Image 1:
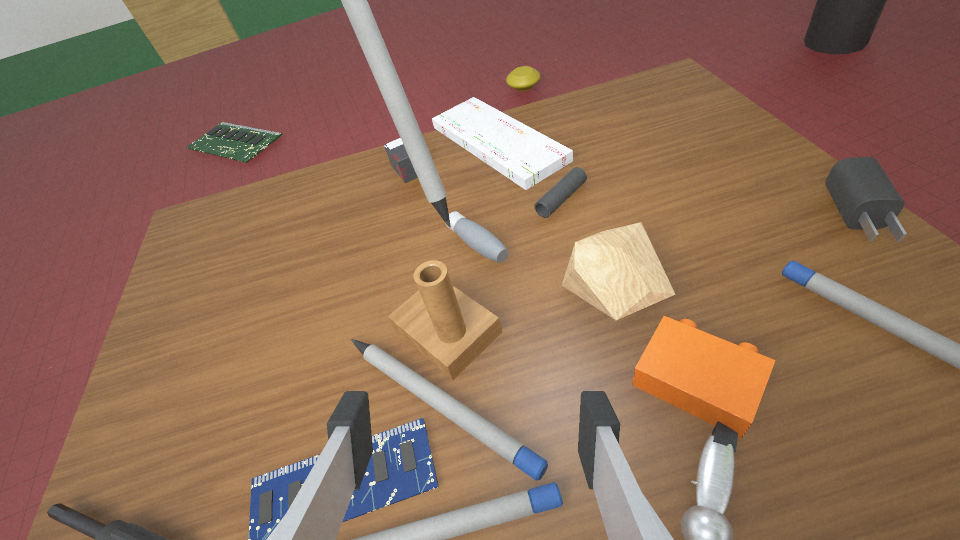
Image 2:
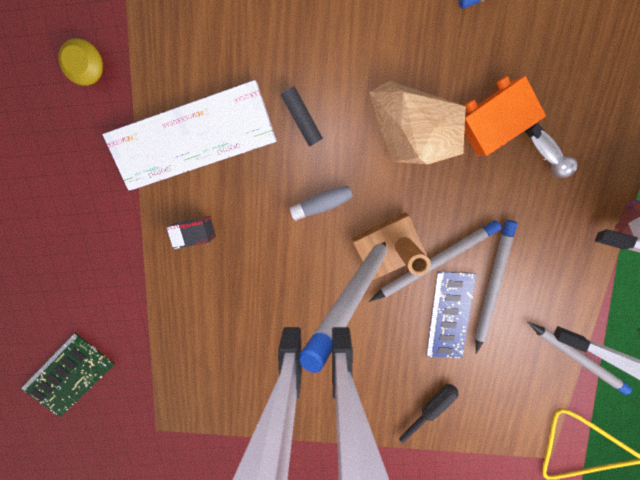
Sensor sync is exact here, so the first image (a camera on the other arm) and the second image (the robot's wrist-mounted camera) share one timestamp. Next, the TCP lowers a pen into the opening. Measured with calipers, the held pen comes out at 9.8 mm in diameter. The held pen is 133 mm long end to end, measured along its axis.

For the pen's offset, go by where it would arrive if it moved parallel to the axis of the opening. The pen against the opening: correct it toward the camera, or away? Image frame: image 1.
toward the camera
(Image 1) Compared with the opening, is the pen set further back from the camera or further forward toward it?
Further back
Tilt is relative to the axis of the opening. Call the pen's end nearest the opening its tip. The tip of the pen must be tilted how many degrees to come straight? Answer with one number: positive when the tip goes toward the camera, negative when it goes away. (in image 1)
-21°
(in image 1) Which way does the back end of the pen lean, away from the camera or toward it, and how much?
Away from the camera, 21 degrees.
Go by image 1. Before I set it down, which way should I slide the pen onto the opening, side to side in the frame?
Left
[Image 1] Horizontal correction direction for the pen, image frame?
left
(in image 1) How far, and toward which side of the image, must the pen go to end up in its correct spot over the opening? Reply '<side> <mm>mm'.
left 16.1mm
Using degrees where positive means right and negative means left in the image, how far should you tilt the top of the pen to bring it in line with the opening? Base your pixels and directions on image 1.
5°
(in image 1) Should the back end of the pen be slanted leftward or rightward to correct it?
It should be slanted rightward.
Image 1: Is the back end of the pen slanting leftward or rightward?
It slants leftward.
